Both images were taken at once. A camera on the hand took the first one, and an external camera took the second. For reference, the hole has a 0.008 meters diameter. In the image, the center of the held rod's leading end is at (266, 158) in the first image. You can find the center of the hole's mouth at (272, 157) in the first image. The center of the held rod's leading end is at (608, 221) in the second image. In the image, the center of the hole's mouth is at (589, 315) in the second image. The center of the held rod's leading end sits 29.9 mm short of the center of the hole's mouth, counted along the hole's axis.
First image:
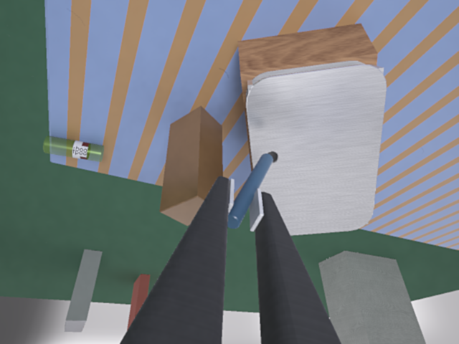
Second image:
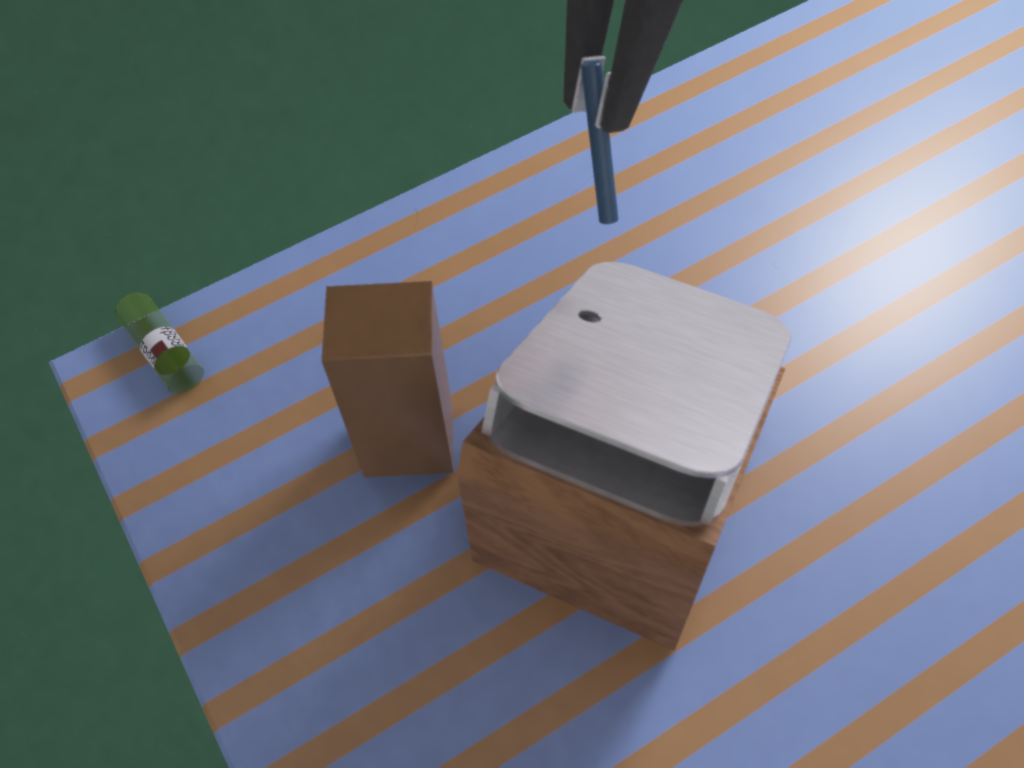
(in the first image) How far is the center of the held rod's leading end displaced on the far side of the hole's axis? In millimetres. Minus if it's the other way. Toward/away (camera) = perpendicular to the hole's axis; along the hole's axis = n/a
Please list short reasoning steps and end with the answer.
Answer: The first image: tip at (266, 158), hole at (272, 157)
The second image: tip at (608, 221), hole at (589, 315)
Let g be the gap along the axis, d the offset away from the first image's camera, and s the offset to the right in the first image
s ≈ -3.0 mm
In the first image it looks 0.0 mm out along the axis: 0.41 g + 0.91 d + 0.02 s = 0.0
In the second image it looks 32.8 mm out along the axis: 0.88 g - 0.48 d - 0.05 s = 32.8
Solving: g = 29.8 mm, d = -13.4 mm
Answer: -13.4
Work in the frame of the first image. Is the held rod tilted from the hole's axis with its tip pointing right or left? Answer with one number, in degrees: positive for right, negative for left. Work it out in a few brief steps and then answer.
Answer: Tip at (266, 158)
50 mm back along its center line: (234, 217)
If it were straight, that would be at (276, 213)
The difference has a component of 43.5 px left
At about 2.61 px/mm, that's 43.5 / 2.61 = 16.7 mm
Its rear end leans asin(16.7 / 50) = 20° that way, so its tip points right
Answer: 20
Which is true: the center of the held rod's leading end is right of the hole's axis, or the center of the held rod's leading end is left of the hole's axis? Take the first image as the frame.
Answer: Left
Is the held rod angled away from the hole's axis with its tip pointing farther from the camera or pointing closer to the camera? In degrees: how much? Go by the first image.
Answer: 0°
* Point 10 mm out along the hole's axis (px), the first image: (273, 164)
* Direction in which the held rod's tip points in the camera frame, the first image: [0.36, -0.50, 0.79]
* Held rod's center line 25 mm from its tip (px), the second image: (600, 149)
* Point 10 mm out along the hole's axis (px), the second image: (596, 290)
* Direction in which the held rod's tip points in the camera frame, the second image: [0.15, 0.87, 0.47]
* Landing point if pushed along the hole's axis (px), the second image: (589, 296)
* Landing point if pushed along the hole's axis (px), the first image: (263, 139)
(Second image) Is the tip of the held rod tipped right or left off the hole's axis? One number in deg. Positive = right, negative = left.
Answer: 19
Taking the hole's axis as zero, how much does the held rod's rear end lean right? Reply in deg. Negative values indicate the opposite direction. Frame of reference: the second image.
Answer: -19
